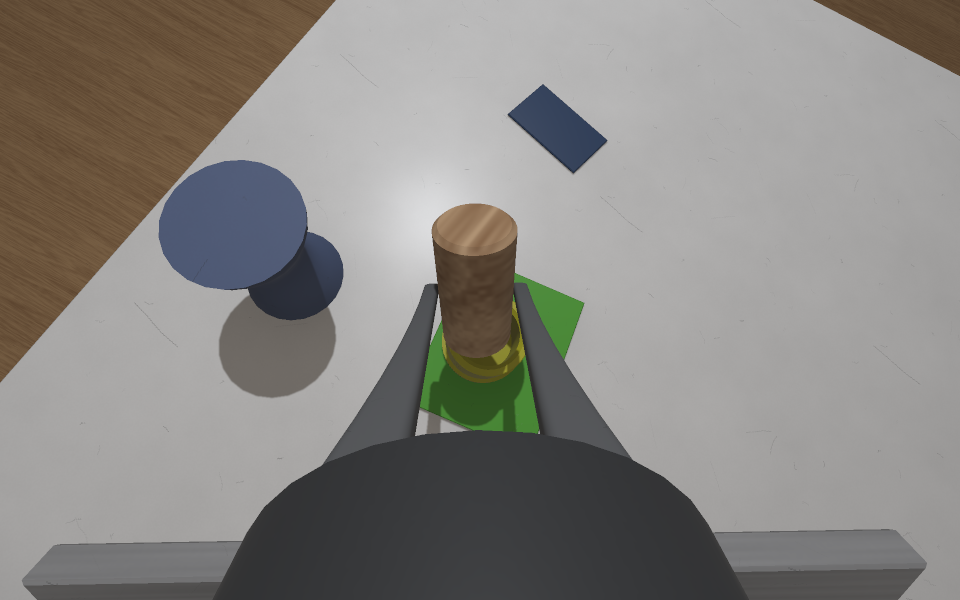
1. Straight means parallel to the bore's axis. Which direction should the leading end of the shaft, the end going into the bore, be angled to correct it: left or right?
left
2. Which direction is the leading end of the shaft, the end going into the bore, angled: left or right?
right
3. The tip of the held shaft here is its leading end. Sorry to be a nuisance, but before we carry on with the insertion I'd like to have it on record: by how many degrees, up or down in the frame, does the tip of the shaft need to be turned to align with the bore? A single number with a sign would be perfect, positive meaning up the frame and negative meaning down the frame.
+31°
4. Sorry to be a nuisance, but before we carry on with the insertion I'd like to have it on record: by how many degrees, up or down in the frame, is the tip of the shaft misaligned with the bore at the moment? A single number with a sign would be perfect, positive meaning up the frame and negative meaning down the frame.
-31°
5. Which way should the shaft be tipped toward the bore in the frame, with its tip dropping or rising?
rising
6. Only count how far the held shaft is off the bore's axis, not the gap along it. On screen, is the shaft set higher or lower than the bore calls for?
lower
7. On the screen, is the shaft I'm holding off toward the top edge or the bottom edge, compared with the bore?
bottom
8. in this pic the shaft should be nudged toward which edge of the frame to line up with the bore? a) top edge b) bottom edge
a
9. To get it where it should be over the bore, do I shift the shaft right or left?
right
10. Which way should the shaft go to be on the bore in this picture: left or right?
right
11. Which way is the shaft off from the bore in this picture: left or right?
left
